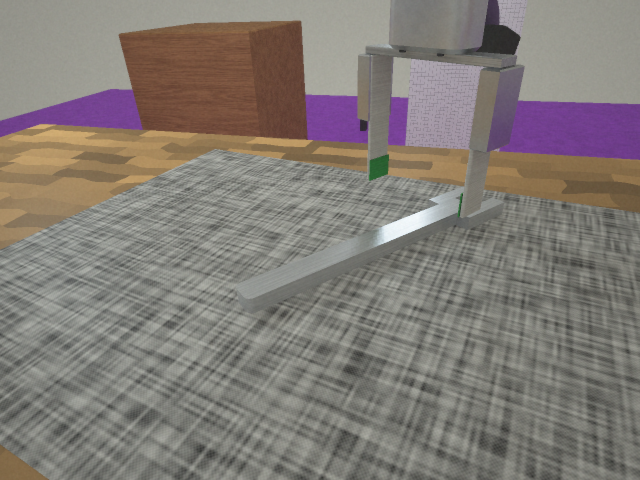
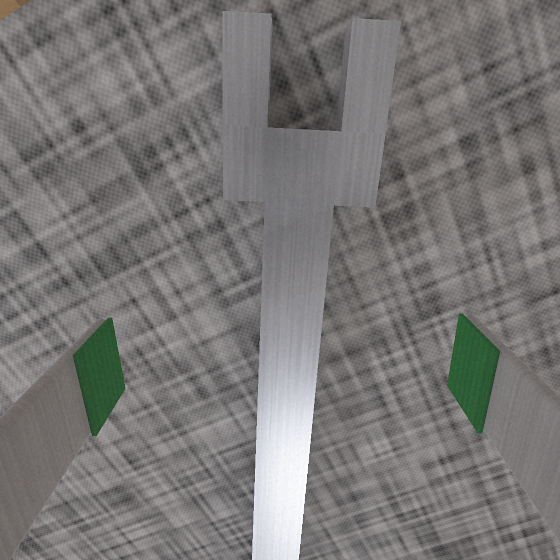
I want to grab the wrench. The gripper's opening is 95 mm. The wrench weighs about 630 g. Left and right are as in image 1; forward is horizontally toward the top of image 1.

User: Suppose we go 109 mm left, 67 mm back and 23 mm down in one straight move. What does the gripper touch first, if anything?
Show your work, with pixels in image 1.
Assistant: Path of the gripper's tip: (418, 193) to (287, 263)
Height above the table: 38 mm to 15 mm
Nothing is in the way.
Answer: Nothing
